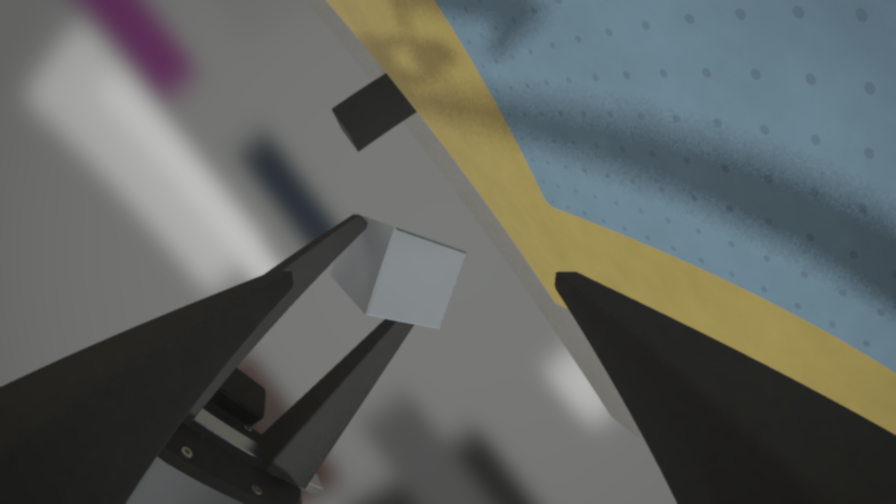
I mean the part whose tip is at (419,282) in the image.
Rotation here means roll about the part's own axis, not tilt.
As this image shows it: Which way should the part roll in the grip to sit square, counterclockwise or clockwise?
Clockwise
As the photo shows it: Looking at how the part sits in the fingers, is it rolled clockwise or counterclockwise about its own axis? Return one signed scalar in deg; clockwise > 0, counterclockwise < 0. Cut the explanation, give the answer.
-30
